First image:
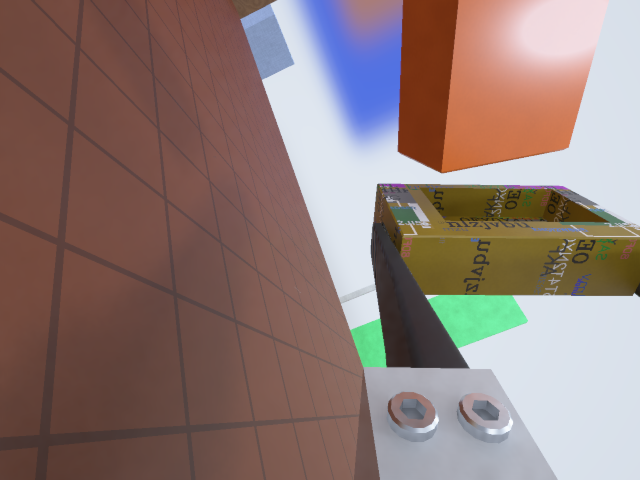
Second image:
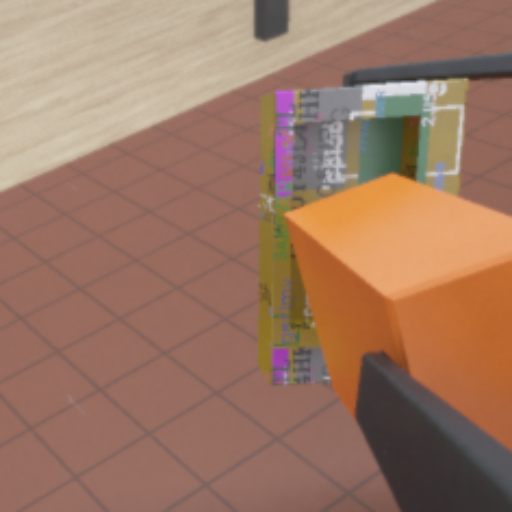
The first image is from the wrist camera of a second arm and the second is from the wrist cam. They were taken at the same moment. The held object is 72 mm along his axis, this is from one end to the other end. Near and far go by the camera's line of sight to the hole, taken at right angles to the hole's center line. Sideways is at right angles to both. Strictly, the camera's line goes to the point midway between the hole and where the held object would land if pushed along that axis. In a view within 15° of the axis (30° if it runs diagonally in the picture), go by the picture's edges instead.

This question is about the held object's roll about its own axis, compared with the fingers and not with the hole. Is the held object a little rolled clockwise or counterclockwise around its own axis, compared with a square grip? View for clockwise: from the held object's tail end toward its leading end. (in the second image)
counterclockwise

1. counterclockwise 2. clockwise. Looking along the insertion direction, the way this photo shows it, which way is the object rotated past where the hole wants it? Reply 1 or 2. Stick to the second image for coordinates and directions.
1

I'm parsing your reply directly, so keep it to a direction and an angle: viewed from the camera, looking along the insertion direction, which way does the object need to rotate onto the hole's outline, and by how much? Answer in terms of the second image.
clockwise 17°

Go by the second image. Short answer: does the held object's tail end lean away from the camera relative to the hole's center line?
yes

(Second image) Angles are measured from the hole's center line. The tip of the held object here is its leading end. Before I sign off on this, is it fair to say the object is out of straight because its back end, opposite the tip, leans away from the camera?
Yes

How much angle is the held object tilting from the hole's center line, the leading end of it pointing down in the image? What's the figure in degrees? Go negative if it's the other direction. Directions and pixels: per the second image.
-4

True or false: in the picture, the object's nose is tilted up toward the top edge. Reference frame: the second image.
True
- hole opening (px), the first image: [504, 203]
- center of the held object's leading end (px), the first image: [479, 152]
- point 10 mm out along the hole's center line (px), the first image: [512, 176]
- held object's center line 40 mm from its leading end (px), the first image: [499, 13]
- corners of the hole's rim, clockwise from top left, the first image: [419, 187], [551, 189], [610, 222], [445, 220]
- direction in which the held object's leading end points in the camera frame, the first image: [0.07, 0.87, 0.49]
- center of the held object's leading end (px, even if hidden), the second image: [360, 286]
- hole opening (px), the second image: [352, 227]
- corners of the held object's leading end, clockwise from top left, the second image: [287, 215], [388, 178], [427, 353], [334, 383]
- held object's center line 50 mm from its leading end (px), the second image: [443, 357]
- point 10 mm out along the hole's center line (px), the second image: [363, 231]
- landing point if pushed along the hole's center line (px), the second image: [341, 275]
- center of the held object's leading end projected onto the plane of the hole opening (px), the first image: [468, 200]

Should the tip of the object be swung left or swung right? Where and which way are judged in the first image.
It should be swung left.

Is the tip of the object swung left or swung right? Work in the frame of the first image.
It's swung right.
